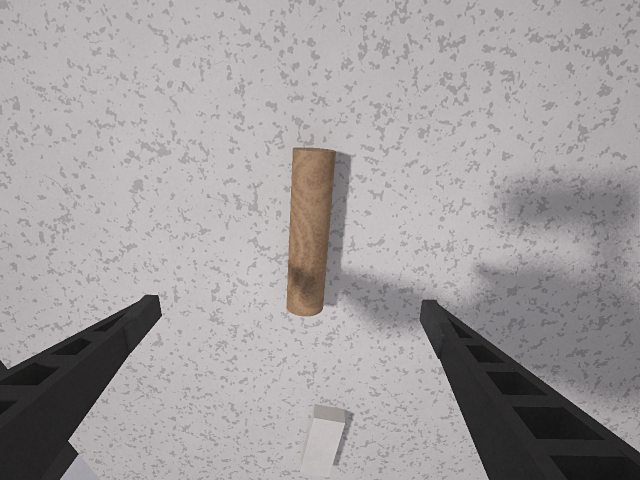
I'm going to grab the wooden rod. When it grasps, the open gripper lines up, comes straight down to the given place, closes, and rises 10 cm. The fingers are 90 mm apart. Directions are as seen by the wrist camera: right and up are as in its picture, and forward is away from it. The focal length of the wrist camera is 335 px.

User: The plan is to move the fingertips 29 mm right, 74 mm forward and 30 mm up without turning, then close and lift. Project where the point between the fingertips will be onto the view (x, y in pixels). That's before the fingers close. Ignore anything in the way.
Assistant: (353, 229)

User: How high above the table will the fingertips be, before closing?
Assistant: 5 mm

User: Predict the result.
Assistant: It's held firmly, and lifts cleanly.
